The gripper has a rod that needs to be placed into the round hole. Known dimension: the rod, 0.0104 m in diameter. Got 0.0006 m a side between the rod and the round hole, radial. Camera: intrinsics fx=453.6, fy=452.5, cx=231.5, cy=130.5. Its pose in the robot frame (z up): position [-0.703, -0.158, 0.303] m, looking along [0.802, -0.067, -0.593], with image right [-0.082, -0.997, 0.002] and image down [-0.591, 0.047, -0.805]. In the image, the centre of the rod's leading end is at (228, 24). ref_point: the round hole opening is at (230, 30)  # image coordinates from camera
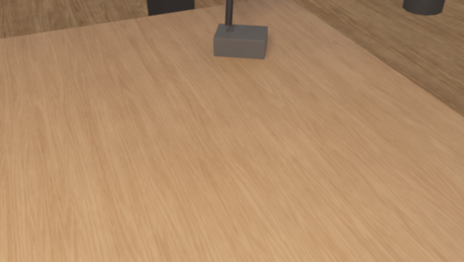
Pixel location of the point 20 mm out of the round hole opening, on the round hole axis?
(230, 17)
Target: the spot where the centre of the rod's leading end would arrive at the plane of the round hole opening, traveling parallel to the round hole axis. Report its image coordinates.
(228, 31)
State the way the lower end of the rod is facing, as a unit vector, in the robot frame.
[-0.13, 0.07, -0.99]
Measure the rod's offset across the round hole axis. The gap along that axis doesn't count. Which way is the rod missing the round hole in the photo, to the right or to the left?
It's missing it to the left.
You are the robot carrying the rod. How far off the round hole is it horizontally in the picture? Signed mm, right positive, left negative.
-2 mm
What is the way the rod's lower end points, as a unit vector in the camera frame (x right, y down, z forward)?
[-0.06, 0.88, 0.48]
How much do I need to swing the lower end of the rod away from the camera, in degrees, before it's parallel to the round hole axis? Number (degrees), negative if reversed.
7.7
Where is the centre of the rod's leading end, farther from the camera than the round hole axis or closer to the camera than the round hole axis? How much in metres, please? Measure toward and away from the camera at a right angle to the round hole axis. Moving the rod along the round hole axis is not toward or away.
Hard to tell from this view: somewhere between 0.009 m closer and 0.007 m farther. I'd look again from closer, or from another side.
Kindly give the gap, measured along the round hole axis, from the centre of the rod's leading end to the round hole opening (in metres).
0.010 m
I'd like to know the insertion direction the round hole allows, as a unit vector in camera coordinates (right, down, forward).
[0.00, 0.81, 0.59]
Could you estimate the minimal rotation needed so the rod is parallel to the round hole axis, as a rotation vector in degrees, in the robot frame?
[-4, -7, 0]
